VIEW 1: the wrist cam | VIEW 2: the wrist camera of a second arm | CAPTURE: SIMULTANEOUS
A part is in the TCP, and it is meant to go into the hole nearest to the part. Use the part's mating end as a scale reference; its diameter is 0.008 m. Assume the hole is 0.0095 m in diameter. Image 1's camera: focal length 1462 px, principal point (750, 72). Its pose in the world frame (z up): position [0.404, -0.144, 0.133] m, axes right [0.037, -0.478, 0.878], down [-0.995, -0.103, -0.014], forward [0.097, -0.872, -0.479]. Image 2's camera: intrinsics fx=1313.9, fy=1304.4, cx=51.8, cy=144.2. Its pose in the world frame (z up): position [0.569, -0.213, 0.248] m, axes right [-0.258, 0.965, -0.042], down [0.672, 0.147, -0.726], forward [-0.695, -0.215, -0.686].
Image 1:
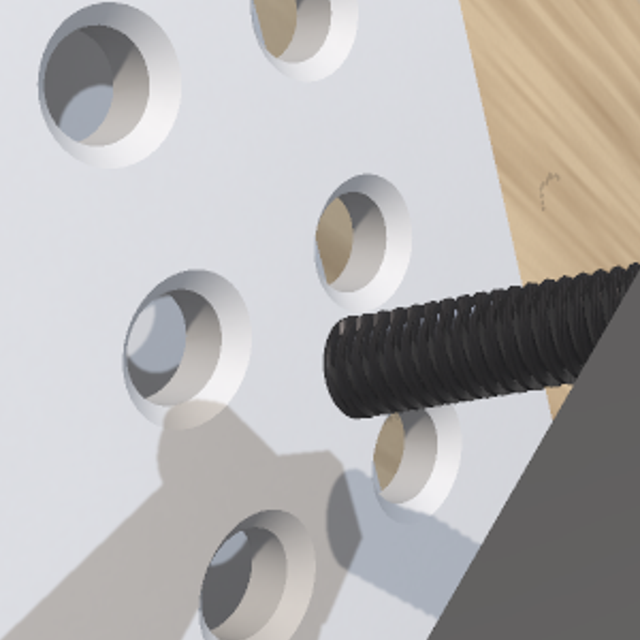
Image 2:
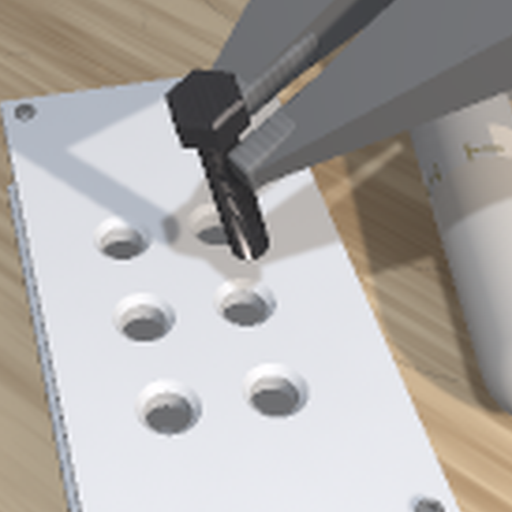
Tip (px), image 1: (351, 368)
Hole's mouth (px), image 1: (190, 349)
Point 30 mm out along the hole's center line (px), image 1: (479, 381)
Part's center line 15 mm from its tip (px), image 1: (528, 337)
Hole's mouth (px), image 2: (244, 301)
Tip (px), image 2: (250, 244)
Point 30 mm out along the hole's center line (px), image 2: (253, 201)
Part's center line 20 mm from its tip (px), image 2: (232, 189)
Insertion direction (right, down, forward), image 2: [0.04, 0.73, 0.69]
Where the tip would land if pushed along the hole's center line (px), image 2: (244, 301)
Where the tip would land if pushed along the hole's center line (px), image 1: (189, 350)

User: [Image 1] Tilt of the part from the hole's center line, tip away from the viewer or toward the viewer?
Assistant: Toward

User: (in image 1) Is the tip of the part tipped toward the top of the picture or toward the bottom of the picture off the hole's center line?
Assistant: Down

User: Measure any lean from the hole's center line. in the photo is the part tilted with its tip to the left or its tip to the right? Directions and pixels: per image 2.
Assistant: right
